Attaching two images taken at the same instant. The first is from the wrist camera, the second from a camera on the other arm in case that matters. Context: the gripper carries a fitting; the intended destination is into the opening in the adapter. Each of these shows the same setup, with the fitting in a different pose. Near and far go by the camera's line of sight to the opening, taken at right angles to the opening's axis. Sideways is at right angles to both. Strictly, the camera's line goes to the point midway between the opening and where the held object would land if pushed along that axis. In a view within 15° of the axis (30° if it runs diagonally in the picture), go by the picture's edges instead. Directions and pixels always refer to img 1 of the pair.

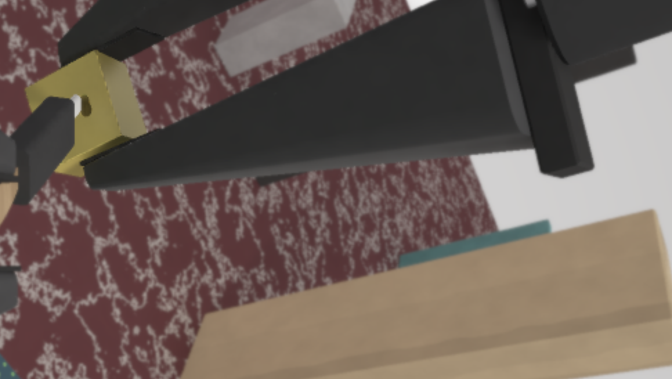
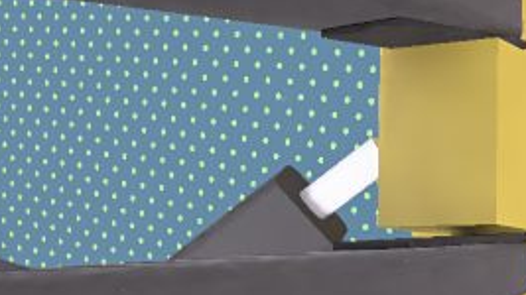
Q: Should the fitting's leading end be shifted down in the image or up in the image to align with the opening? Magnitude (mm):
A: 0 mm
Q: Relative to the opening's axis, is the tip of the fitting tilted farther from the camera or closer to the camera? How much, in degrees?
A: 22° farther
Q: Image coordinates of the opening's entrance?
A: (84, 105)
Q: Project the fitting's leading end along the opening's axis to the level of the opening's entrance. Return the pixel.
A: (83, 106)

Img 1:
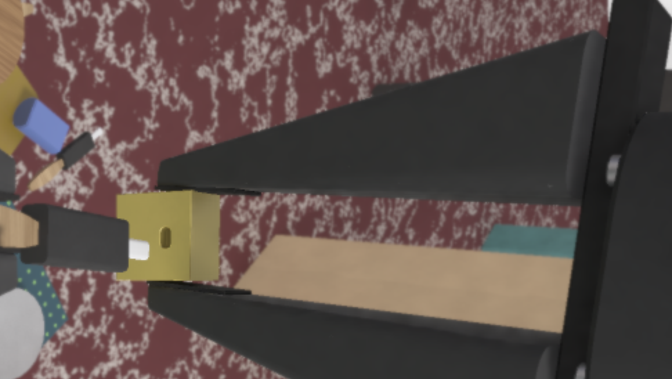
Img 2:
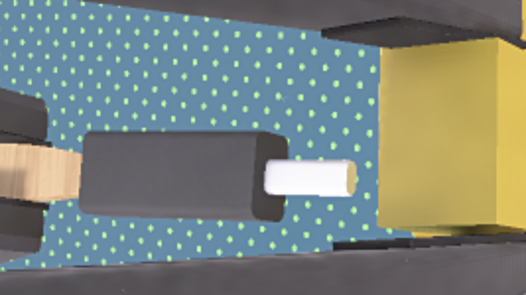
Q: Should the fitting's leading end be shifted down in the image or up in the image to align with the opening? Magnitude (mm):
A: 3 mm up
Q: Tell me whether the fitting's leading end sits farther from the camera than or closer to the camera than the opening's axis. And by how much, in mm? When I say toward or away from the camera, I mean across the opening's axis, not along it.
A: 0 mm
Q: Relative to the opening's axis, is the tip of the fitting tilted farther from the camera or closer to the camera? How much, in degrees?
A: 1° closer
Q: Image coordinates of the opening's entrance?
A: (165, 237)
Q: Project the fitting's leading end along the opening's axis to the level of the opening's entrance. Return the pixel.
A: (162, 251)

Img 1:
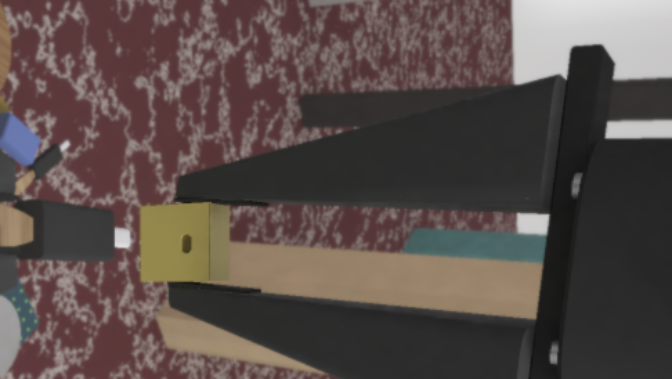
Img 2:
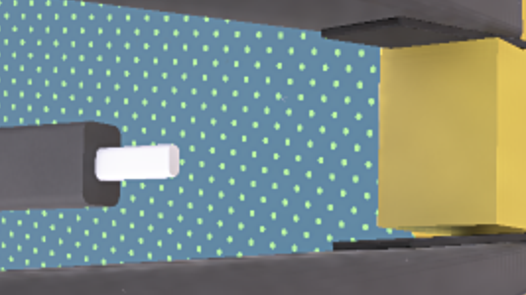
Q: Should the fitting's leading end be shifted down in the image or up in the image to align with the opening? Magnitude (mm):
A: 0 mm
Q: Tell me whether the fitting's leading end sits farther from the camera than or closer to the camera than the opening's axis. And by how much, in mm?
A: 0 mm
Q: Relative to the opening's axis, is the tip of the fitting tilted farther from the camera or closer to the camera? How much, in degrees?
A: 0°
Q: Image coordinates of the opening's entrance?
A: (186, 243)
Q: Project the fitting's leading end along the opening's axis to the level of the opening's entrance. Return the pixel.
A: (186, 243)
